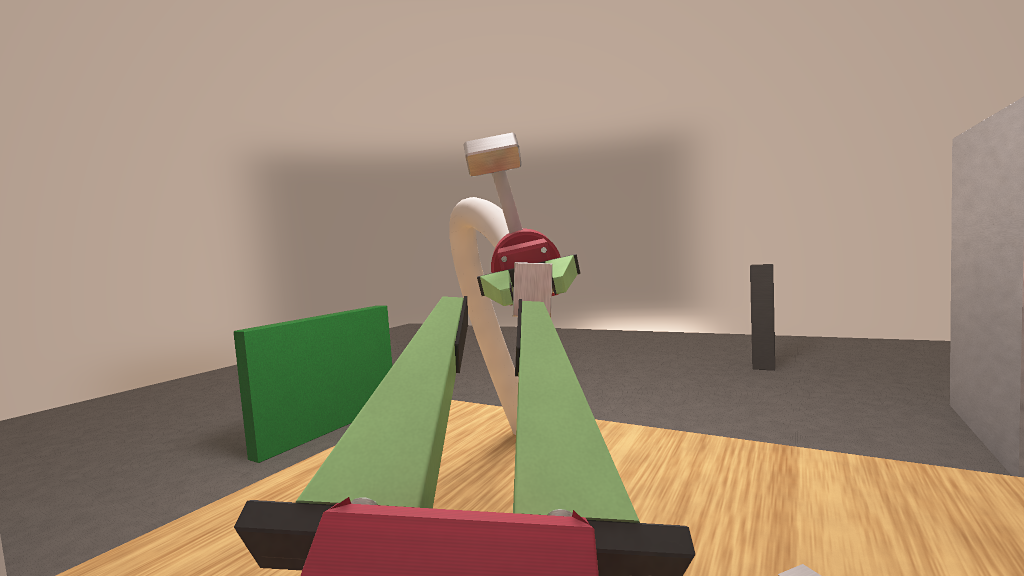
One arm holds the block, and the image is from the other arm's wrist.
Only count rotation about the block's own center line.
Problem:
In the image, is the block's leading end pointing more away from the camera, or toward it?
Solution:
toward

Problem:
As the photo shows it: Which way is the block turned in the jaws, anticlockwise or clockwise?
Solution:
clockwise

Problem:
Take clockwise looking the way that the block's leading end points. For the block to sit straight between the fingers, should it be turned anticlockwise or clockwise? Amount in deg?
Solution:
clockwise, 15 degrees
